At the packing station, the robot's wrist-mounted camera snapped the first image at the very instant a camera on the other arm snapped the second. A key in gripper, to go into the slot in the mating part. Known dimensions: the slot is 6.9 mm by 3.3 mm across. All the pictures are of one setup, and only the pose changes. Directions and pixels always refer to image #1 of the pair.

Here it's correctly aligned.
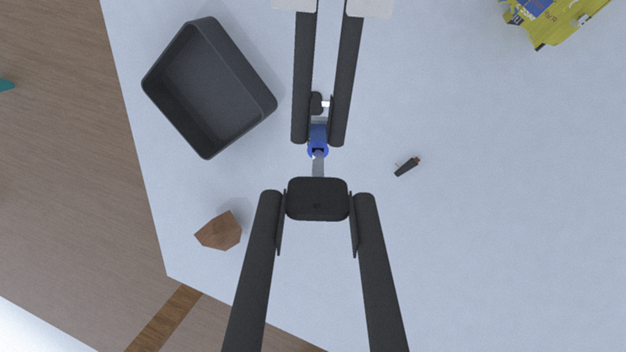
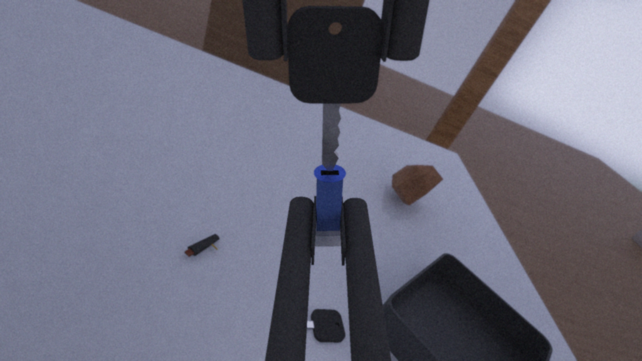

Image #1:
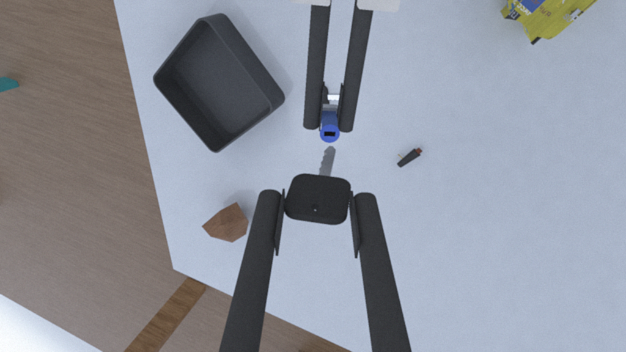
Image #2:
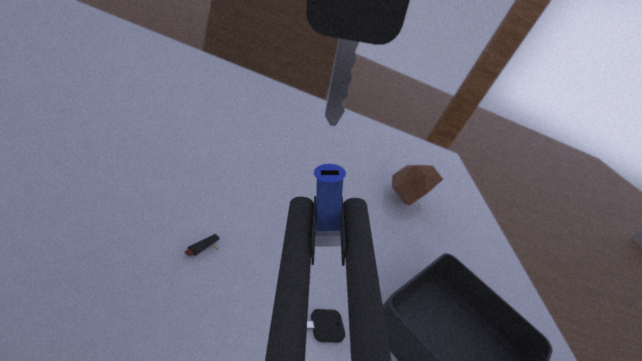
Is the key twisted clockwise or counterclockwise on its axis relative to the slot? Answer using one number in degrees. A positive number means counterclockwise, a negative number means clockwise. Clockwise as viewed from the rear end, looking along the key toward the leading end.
0

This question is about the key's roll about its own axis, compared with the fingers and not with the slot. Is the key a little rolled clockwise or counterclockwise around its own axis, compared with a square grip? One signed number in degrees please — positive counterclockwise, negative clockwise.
0

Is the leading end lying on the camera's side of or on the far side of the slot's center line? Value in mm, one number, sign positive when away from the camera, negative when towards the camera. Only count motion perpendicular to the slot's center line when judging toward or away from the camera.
-2.4

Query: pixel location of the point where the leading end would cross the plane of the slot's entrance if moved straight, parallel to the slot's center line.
(329, 130)
